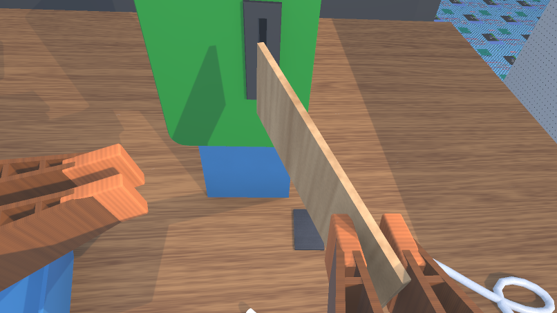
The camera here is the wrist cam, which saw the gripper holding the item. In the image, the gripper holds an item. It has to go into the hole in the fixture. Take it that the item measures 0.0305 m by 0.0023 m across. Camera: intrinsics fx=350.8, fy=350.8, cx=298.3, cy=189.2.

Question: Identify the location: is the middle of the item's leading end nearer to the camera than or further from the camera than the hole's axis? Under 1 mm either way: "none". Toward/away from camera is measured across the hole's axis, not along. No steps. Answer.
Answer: nearer

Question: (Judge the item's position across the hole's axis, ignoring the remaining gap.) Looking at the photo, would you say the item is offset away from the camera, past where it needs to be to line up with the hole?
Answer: No

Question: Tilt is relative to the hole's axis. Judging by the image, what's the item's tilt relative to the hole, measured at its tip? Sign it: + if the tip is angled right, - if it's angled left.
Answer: -21.0°

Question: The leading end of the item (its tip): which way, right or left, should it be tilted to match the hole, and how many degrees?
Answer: Right, 21.0°

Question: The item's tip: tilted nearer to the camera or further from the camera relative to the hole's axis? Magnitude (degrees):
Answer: nearer, 6.1°

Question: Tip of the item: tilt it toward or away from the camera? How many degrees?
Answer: Away, 6.1°
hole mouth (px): x=262, y=57
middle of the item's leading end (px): x=259, y=80
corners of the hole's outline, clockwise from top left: x=257, y=18, x=267, y=18, x=266, y=90, x=258, y=90
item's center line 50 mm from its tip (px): x=318, y=185
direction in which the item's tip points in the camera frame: [-0.40, -0.77, 0.49]
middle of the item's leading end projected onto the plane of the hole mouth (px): x=260, y=48
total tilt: 21.8°
